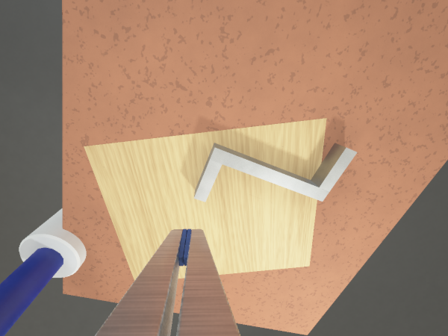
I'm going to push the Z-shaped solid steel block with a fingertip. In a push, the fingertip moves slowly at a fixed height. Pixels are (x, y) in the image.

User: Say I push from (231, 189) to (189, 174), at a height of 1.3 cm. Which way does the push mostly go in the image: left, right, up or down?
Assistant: left

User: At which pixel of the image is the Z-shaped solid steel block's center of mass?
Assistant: (269, 172)

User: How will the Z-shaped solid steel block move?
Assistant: It slides, and turns clockwise by about 10° (seen from above).
